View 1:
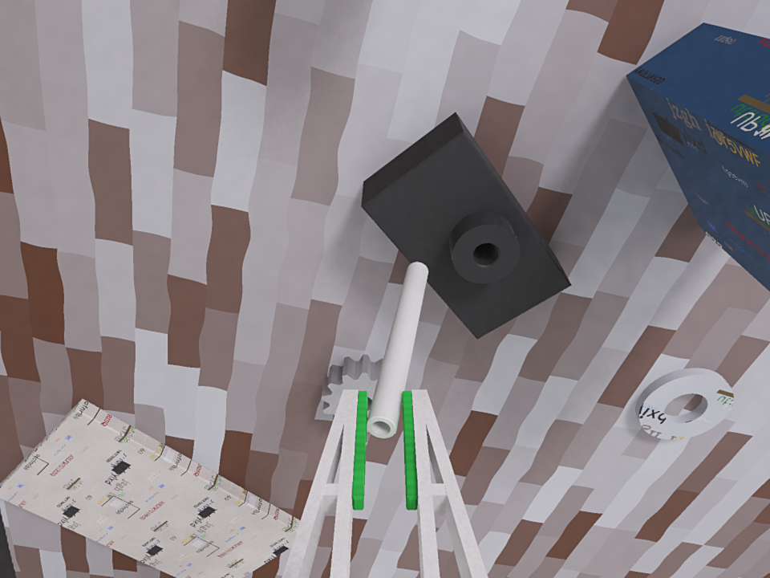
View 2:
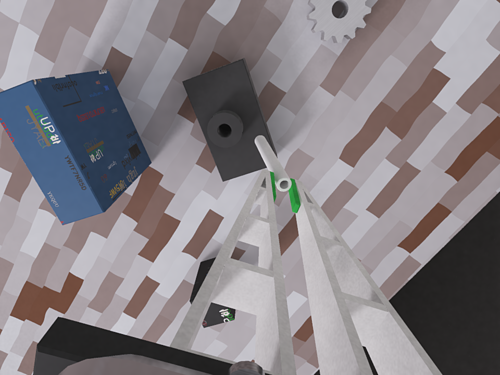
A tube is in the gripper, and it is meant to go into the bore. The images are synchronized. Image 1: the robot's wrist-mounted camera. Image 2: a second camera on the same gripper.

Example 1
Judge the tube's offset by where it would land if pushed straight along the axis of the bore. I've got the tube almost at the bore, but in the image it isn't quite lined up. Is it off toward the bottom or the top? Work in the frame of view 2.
bottom

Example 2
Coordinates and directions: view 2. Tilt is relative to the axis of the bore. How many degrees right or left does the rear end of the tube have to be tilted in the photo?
9° left.

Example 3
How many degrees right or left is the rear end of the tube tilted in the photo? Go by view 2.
9° right.

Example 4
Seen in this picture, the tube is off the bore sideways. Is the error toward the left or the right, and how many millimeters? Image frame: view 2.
Toward the right, 23.3 mm

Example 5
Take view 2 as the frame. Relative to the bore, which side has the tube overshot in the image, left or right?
Right

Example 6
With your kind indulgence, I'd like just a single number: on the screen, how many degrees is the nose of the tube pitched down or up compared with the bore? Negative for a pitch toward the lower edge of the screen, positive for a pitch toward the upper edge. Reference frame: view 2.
+3°
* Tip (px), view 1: (417, 271)
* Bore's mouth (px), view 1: (486, 255)
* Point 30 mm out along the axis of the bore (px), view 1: (502, 305)
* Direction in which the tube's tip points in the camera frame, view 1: [0.17, -0.54, 0.82]
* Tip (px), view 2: (260, 140)
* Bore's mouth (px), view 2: (224, 130)
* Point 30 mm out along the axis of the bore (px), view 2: (219, 142)
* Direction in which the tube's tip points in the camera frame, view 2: [-0.13, -0.42, 0.90]
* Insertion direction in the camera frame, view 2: [0.03, -0.38, 0.93]
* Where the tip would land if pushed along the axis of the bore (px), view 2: (260, 138)
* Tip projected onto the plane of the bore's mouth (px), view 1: (416, 261)
